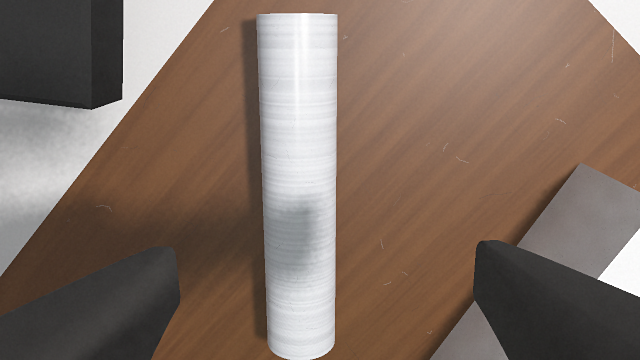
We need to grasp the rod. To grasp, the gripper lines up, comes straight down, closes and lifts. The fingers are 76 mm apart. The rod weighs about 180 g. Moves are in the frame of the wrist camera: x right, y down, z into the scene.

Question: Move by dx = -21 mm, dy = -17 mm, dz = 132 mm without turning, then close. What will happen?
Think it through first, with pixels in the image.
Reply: Open fingertips: (208, 193) and (355, 190)
Their height above the table: 18 mm
Way in: clear.
The fingers overlap it by 20 mm from their tips.
Width at the pads: 37 mm
Once gripped, the pads press on it head-on.
Weight: about 180 g
Center of mass: (299, 192), 1 mm horizontally from the middle of where it's gripped
The pads can hold that.
Answer: It's held firmly, and lifts cleanly.
